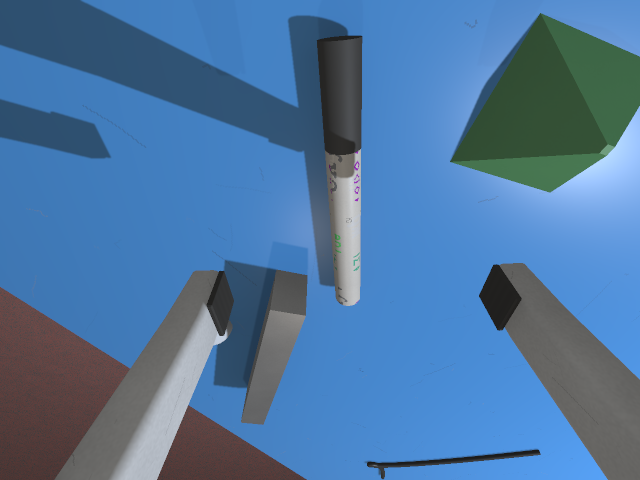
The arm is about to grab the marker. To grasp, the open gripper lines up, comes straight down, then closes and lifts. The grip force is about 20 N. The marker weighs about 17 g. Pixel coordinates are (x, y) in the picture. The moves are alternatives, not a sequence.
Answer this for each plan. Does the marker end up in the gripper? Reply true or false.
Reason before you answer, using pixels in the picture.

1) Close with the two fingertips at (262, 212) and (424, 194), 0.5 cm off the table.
Way in: clear.
The fingers overlap it by 1.2 cm from their tips.
Width at the pads: 1.6 cm
Once gripped, the pads press on it head-on.
Weight: about 17 g
Center of mass: (344, 204), 0.1 cm horizontally from the middle of where it's gripped
The pads can hold that.
Answer: true

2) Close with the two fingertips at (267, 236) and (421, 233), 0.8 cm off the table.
Way in: clear.
The fingers overlap it by 0.8 cm from their tips.
Width at the pads: 1.6 cm
Once gripped, the pads press on it about 5° from head-on.
Weight: about 17 g
Center of mass: (344, 204), 2.0 cm horizontally from the middle of where it's gripped
The pads can hold that.
Answer: true

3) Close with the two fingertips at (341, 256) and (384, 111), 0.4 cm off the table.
Way in: a finger hits the marker at (347, 272).
Answer: false
